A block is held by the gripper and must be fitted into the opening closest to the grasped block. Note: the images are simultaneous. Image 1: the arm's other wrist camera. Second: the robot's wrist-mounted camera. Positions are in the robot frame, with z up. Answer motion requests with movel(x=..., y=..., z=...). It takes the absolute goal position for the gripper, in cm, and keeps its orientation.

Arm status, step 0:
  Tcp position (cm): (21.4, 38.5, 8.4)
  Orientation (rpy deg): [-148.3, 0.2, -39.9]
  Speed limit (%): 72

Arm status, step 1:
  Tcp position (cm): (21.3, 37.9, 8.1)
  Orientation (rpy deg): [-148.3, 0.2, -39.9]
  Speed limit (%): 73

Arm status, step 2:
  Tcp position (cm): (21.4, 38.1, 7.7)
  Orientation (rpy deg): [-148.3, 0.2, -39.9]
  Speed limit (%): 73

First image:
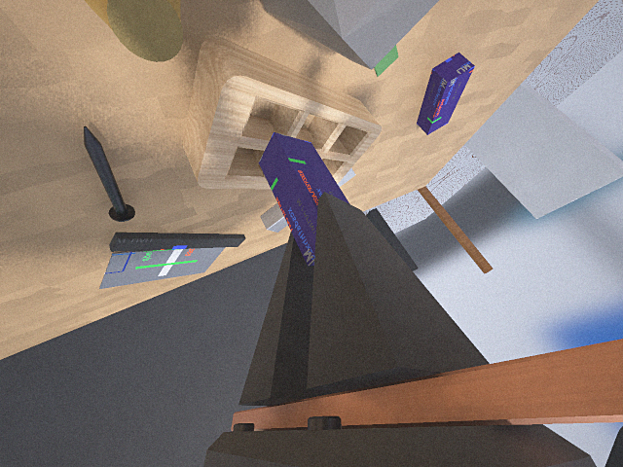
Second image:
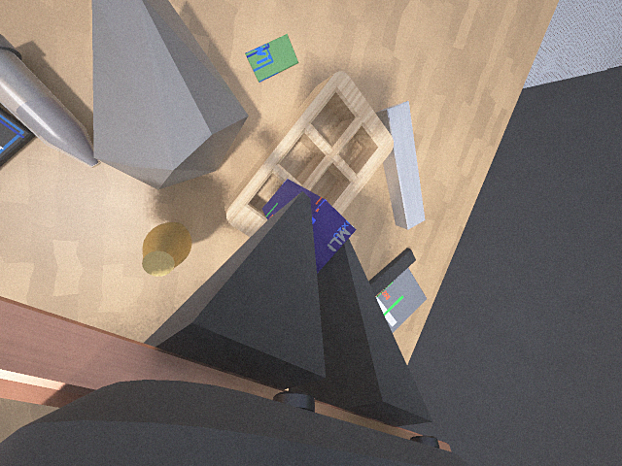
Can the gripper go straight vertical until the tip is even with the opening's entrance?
movel(x=21.4, y=38.1, z=6.4)
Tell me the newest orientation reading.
[-148.3, 0.2, -39.9]
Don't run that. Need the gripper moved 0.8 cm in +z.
movel(x=21.4, y=38.1, z=8.5)
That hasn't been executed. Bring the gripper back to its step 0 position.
movel(x=21.4, y=38.5, z=8.4)
